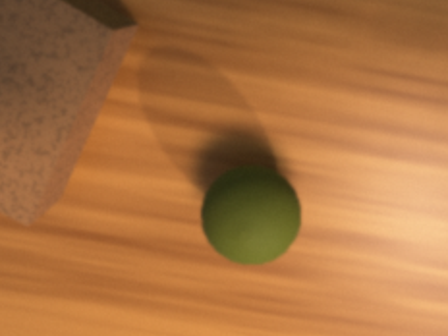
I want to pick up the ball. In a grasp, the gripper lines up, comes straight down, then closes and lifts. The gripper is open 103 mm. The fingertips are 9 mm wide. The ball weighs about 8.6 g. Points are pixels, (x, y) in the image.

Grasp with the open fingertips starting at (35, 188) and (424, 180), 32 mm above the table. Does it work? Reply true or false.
false
